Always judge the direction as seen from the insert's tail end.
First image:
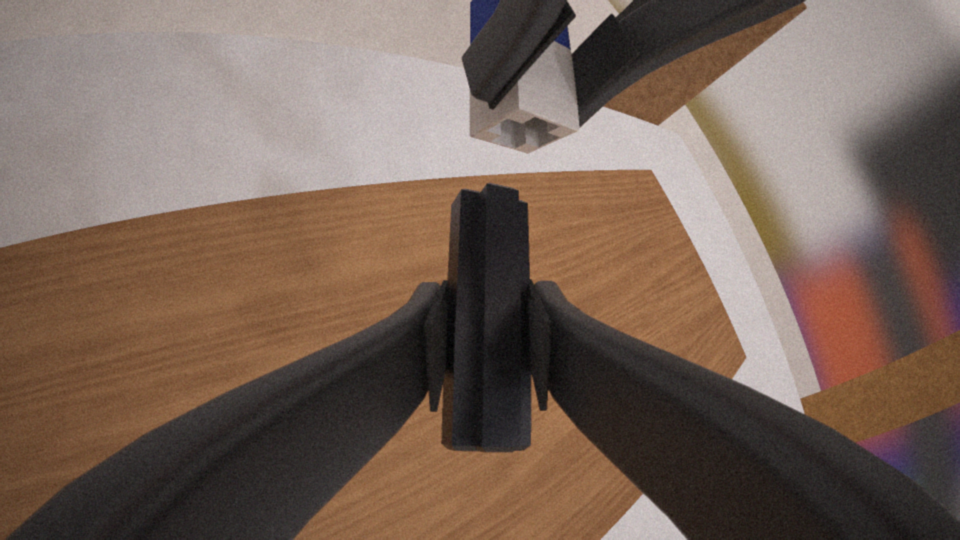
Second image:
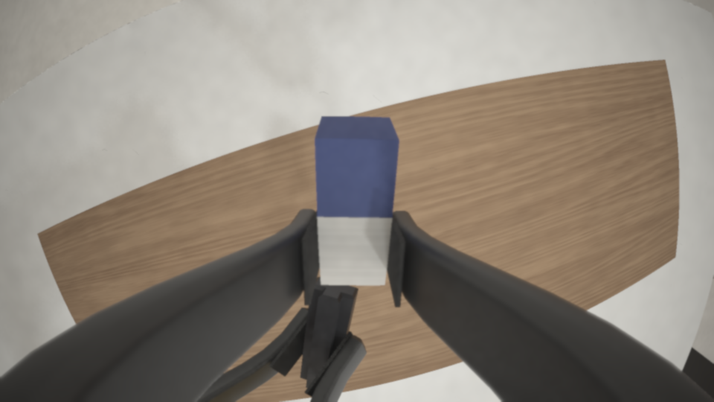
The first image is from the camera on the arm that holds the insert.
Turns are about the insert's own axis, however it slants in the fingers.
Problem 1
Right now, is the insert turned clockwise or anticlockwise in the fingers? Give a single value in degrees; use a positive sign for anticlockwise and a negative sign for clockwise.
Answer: -21

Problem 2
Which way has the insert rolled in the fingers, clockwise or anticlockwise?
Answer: Clockwise
